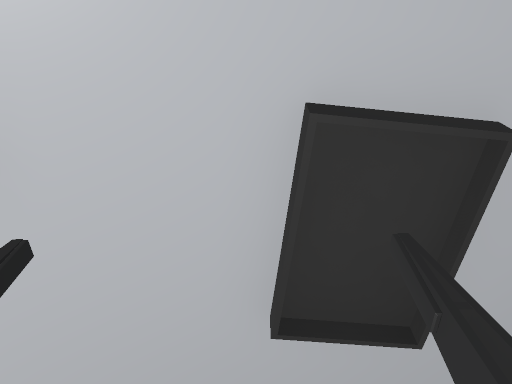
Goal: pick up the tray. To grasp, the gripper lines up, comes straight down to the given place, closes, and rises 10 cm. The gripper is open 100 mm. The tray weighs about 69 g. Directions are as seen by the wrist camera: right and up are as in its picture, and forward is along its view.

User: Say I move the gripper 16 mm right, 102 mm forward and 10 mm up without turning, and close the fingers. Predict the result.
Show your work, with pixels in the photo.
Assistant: Open fingertips: (171, 202) and (354, 199)
Their height above the table: 11 mm
Way in: clear.
The fingers overlap it by 7 mm from their tips.
Width at the pads: 3 mm
Once gripped, the pads press on it head-on.
Weight: about 69 g
Center of mass: (369, 238), 55 mm horizontally from the middle of where it's gripped
The pads can hold that.
Answer: It's held firmly, and lifts cleanly.
